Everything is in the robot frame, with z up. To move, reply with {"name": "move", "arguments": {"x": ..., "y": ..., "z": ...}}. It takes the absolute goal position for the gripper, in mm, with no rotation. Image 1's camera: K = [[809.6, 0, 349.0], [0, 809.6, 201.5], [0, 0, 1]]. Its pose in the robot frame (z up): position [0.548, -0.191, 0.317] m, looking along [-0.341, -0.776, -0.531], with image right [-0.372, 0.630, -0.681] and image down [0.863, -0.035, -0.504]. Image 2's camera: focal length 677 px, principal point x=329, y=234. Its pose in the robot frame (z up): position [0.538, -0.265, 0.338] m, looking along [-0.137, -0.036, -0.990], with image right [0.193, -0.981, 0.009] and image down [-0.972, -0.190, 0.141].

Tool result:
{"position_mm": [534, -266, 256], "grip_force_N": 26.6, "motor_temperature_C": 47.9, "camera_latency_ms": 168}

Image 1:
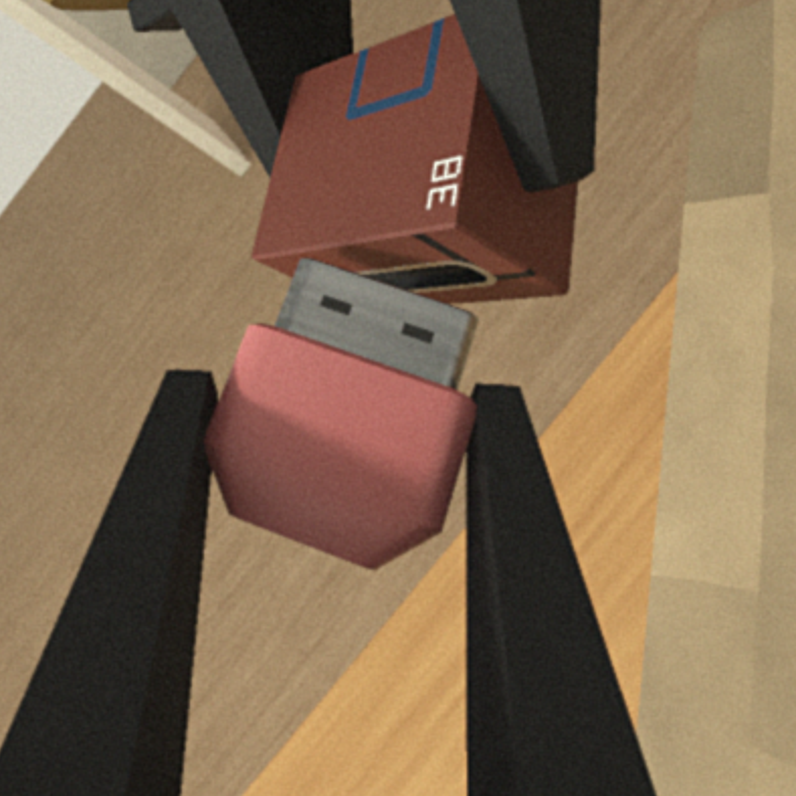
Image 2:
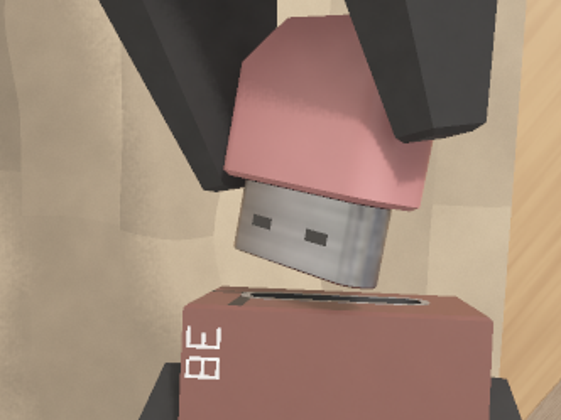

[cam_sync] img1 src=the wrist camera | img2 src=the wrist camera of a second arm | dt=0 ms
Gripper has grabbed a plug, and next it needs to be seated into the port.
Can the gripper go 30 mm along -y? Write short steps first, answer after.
Now at [534, -266, 256]
Move by [0, -30, 0]
x: 534 + 0 = 534
y: -266 - 30 = -296
z: 256 + 0 = 256
Answer: {"name": "move", "arguments": {"x": 534, "y": -296, "z": 256}}
